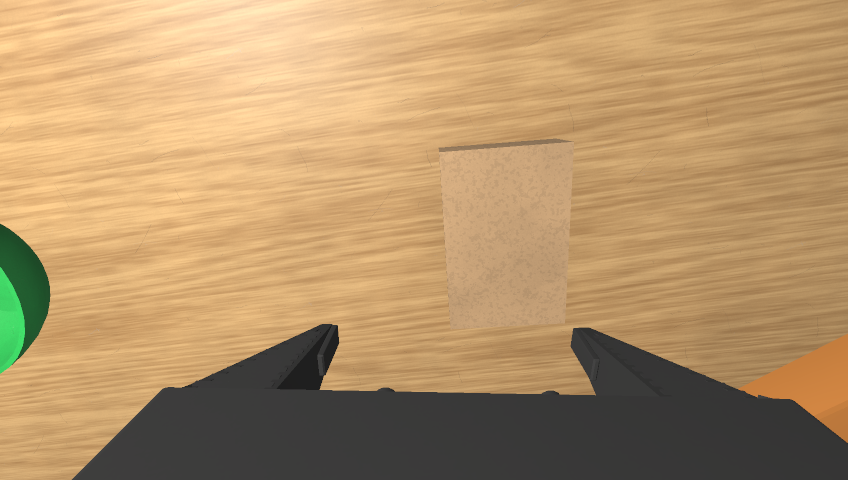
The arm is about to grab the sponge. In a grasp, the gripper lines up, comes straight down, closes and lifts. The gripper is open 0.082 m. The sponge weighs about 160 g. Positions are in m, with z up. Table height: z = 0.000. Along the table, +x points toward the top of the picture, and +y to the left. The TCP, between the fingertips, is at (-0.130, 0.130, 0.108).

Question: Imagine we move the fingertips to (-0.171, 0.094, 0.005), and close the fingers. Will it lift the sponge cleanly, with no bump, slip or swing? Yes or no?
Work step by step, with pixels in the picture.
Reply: Open fingertips: (437, 300) and (563, 302)
Their height above the table: 0.005 m
Way in: clear.
The fingers overlap it by 0.024 m from their tips.
Width at the pads: 0.067 m
Once gripped, the pads press on it head-on.
Weight: about 160 g
Center of mass: (502, 235), 0.050 m horizontally from the middle of where it's gripped
The pads can hold that.
Answer: Yes

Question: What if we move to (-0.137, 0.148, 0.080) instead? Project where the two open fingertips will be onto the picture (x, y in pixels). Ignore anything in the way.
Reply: (316, 312) and (505, 315)

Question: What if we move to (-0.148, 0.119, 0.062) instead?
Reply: (387, 314) and (556, 317)
